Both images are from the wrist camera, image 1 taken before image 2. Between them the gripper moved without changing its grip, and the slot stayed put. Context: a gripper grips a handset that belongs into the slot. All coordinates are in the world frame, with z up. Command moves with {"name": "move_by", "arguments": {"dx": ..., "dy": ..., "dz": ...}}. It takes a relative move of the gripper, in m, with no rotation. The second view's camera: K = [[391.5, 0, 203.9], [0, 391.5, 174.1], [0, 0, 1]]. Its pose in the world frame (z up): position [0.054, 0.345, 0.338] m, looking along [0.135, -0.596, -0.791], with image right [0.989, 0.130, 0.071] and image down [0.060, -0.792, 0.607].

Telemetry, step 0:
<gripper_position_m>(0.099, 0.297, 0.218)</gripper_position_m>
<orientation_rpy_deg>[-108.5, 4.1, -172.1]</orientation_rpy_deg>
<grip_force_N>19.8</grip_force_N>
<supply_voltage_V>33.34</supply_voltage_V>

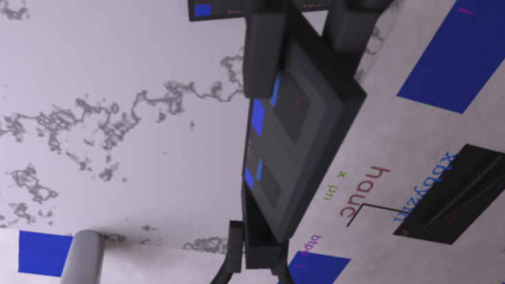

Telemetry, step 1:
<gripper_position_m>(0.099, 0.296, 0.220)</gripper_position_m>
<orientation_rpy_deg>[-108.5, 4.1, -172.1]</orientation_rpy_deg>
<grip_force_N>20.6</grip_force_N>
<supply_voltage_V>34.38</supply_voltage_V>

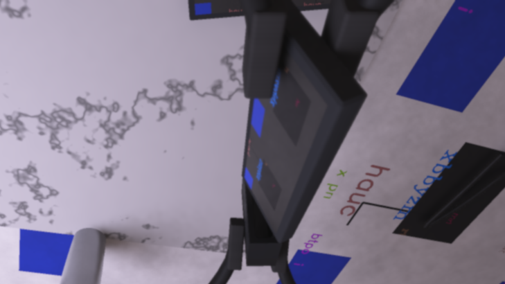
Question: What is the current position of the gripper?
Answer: (0.099, 0.296, 0.220)
